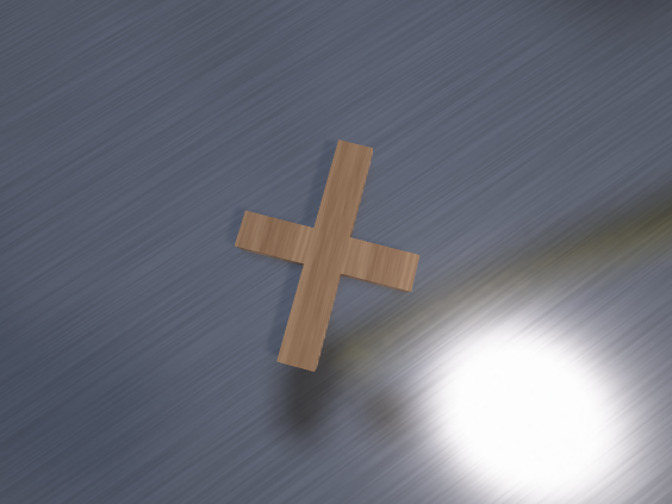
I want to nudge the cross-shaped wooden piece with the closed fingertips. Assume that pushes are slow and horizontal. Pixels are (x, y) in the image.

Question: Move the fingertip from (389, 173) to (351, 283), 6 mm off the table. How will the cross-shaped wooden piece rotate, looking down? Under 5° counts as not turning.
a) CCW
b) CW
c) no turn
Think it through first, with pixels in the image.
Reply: In the image, it goes mostly down.
The center of mass is at (327, 252).
The push's line passes right of the center of mass.
Pushing down, right of the center of mass, turns it clockwise.
Answer: b
